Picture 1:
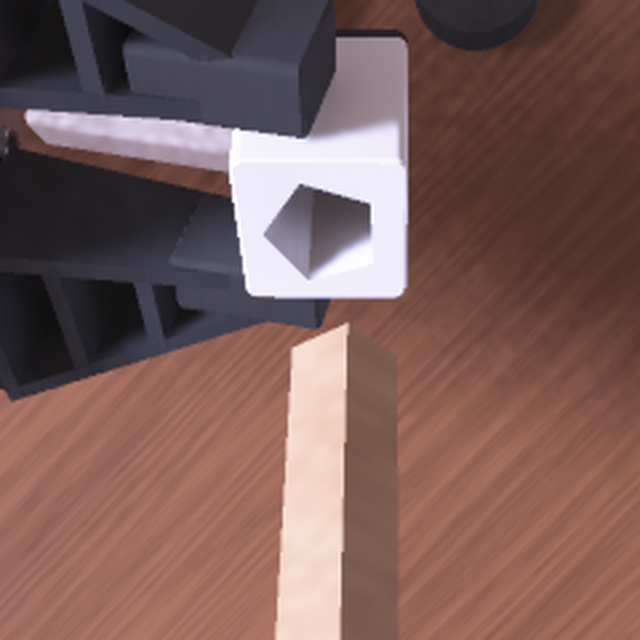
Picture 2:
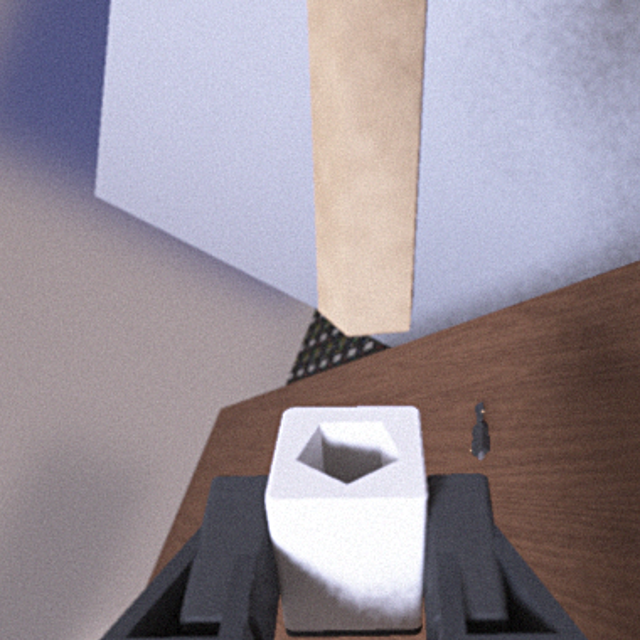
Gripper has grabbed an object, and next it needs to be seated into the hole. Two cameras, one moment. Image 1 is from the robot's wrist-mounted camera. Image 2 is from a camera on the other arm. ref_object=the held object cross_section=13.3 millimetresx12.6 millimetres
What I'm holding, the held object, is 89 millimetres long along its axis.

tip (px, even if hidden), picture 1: [344, 360]
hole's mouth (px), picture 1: [322, 234]
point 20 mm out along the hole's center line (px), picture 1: [316, 340]
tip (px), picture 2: [369, 316]
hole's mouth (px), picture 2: [349, 448]
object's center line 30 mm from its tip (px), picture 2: [371, 69]
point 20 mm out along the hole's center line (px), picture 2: [343, 328]
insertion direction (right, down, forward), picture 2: [0.00, 0.83, 0.56]
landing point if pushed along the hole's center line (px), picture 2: [372, 435]
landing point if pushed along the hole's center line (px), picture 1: [348, 255]

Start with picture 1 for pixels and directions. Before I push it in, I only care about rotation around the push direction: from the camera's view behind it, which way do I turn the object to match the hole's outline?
Counterclockwise

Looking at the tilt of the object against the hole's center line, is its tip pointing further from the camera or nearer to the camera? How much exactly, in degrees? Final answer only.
nearer, 2 degrees

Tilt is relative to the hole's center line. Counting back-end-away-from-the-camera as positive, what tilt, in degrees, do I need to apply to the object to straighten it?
-2 degrees

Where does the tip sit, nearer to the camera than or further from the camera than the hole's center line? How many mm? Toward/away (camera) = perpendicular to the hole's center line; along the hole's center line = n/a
further, 3 mm

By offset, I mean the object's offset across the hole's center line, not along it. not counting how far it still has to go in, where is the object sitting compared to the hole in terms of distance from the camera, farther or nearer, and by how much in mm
farther, 3 mm

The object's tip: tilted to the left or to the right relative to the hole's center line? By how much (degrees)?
left, 1 degree

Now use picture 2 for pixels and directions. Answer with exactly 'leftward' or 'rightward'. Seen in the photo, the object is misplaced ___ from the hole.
rightward

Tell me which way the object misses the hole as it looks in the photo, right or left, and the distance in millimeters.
Right, 4 millimeters
